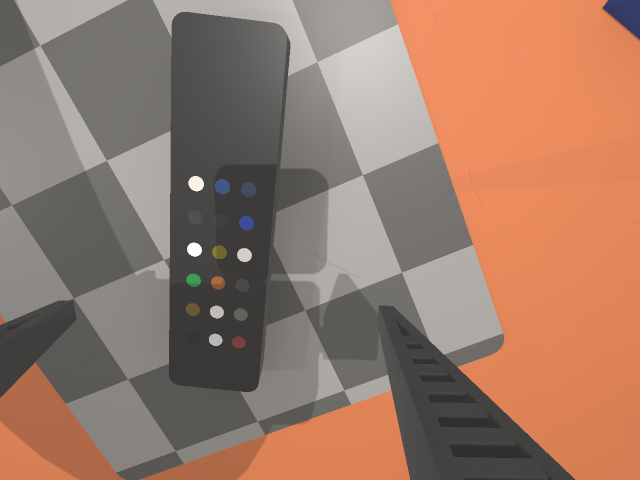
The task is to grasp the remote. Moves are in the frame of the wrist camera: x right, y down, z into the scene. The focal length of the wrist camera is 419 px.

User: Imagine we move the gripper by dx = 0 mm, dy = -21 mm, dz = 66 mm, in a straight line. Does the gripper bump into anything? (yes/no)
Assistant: no

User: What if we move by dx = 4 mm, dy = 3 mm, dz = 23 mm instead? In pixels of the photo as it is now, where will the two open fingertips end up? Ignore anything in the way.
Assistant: (125, 308) and (380, 312)

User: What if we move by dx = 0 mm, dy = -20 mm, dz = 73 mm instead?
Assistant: (167, 240) and (356, 243)

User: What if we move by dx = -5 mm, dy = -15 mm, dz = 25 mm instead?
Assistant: (101, 254) and (352, 258)

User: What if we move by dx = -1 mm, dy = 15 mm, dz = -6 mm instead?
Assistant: (56, 368) and (376, 373)

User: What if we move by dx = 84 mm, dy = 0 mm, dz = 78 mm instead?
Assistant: (348, 282) and (532, 285)

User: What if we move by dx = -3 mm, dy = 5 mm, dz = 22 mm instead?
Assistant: (104, 312) and (361, 317)

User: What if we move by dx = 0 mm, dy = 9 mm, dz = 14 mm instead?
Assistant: (99, 331) and (372, 336)
